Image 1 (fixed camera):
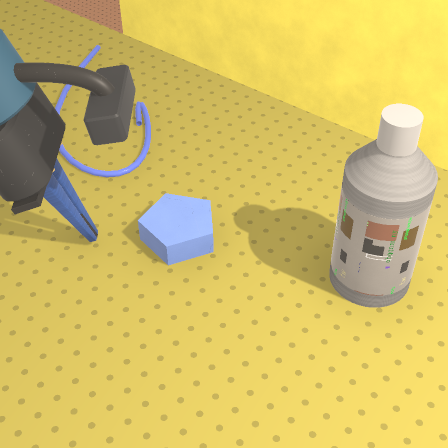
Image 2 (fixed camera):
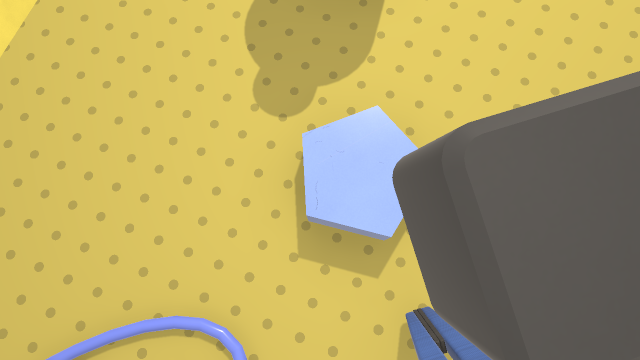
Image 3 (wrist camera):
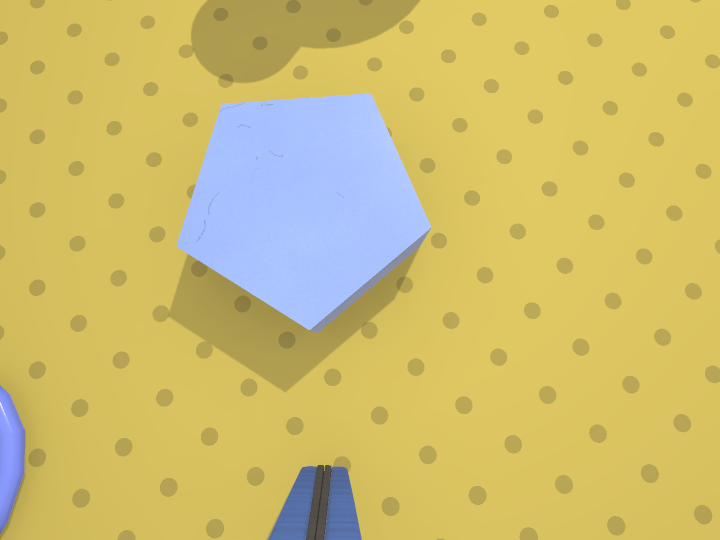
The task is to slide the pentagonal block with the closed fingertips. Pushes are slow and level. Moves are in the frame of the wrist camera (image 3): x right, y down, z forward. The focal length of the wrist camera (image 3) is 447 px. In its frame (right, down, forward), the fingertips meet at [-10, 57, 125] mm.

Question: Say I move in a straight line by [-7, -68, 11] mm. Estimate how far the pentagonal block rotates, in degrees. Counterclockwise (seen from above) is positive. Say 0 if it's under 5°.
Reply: 0

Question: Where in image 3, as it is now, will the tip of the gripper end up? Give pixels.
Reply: [304, 236]
